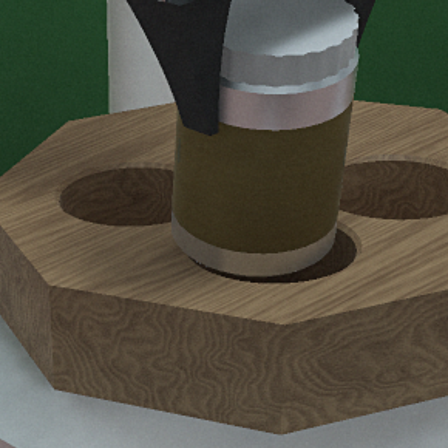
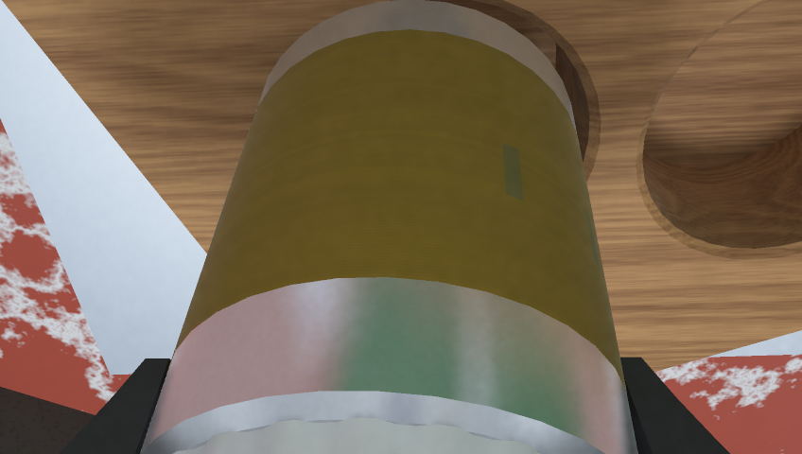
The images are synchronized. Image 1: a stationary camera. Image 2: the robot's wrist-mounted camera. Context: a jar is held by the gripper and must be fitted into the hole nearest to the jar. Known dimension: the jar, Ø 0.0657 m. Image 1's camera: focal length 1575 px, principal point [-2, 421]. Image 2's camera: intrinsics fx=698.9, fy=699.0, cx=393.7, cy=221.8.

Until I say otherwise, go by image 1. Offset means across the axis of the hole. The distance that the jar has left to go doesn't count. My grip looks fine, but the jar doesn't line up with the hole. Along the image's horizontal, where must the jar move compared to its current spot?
To the right of it.
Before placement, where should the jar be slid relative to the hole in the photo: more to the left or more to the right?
It should be slid more to the right.
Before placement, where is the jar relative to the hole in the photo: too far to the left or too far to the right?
It's too far to the left.
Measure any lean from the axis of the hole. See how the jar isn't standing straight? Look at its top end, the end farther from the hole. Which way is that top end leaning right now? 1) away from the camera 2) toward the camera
2
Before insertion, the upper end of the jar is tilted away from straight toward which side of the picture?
Right
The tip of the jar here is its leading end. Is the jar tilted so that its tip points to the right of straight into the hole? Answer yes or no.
no
